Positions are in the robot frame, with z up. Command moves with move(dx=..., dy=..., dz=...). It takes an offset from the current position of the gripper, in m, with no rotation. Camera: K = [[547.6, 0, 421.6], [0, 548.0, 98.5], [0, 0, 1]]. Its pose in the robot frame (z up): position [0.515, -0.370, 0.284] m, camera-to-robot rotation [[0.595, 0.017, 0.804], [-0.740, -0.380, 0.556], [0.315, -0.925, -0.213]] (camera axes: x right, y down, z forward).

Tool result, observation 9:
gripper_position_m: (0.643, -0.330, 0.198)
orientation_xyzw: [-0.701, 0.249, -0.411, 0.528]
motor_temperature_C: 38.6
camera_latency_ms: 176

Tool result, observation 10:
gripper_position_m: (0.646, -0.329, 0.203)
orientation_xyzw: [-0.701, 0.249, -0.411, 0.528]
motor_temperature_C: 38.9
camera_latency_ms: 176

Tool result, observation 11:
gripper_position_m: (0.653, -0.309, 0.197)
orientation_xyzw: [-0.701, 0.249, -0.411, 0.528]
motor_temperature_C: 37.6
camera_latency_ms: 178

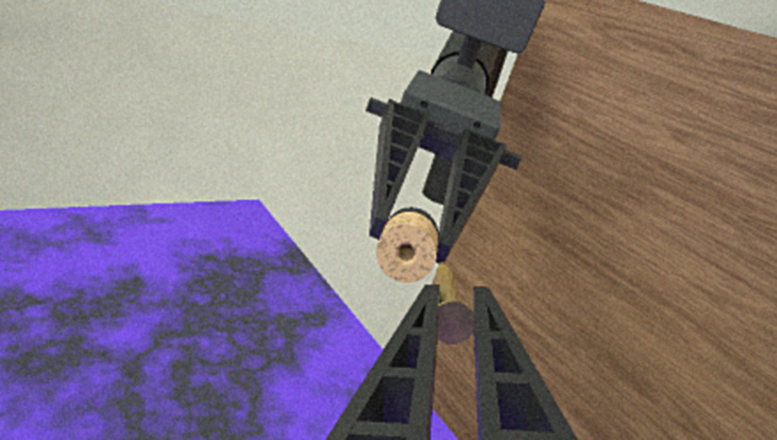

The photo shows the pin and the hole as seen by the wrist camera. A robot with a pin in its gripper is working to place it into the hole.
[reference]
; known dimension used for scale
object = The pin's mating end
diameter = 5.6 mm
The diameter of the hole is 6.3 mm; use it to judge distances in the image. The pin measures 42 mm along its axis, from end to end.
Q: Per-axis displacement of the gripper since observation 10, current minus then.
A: (0.007, 0.020, -0.006)
